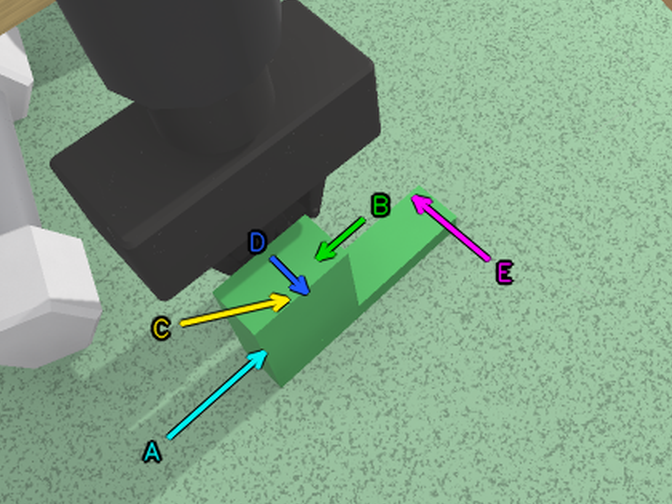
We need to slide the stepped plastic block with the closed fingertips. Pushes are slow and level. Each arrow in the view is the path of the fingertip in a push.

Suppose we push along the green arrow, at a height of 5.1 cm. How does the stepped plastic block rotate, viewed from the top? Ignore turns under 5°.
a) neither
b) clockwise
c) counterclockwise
a
